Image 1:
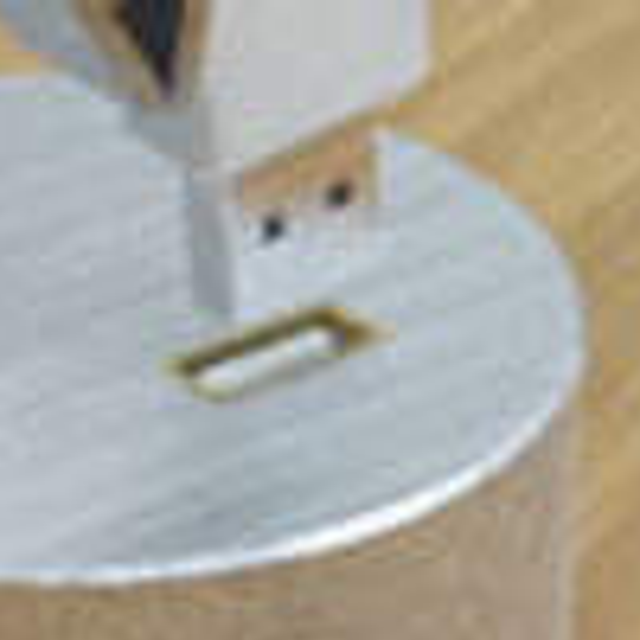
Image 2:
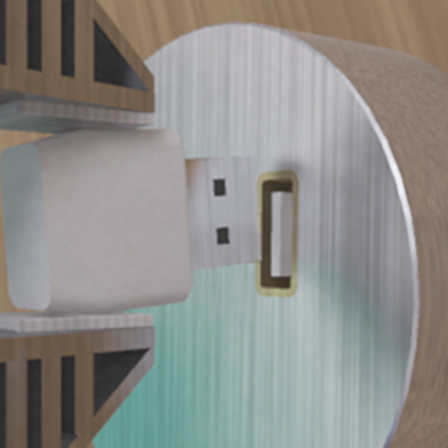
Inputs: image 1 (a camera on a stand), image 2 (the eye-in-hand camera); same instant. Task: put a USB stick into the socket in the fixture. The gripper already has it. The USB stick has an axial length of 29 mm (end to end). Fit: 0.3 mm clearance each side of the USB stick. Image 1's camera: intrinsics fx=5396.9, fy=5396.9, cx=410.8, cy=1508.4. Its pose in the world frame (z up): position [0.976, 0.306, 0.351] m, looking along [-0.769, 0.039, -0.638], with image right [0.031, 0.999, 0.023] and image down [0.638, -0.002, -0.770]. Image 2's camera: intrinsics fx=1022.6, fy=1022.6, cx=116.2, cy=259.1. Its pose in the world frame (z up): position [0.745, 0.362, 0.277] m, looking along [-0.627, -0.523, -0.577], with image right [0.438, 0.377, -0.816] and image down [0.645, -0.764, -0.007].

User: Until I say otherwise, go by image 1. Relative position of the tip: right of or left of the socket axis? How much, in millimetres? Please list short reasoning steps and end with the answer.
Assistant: Tip at (288, 282), socket at (274, 351)
Gap along the axis ≈ 2.9 mm
Pushed straight in, it lands at (288, 326)
Its miss has a component of 13.3 px right
Scale that way ≈ 16.35 px/mm
Offset = 13.3 / 16.35 = 0.8 mm
Answer: 0.8 mm right

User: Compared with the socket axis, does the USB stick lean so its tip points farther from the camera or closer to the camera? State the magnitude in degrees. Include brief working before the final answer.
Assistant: If it were straight, the USB stick would be seen about 63° from end-on
It's seen about 60° from end-on
Its rear end leans 63 - 60 = 3° closer to the camera, so its tip points farther from the camera
Answer: 3° farther

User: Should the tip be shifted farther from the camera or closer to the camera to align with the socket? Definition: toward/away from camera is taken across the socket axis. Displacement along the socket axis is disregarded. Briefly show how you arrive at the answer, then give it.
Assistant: Image 1: tip at (288, 282), socket at (274, 351)
Image 2: tip at (245, 209), socket at (276, 234)
Let g be the gap along the axis, d the offset away from image 1's camera, and s the offset to the right in image 1
s ≈ 0.8 mm
In image 1 it looks 4.1 mm out along the axis: 0.89 g + 0.46 d = 4.1
In image 2 it looks -2.7 mm across the axis (down is positive): -0.63 d - 0.78 s = -2.7
Solving: g = 2.9 mm, d = 3.3 mm
Answer: Closer
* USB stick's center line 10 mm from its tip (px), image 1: (277, 134)
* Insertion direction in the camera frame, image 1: [-0.02, 0.77, 0.64]
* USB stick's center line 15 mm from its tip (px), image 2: (140, 218)
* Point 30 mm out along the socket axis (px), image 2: (52, 227)
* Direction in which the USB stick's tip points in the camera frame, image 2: [0.81, -0.09, 0.57]
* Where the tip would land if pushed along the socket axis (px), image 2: (264, 210)
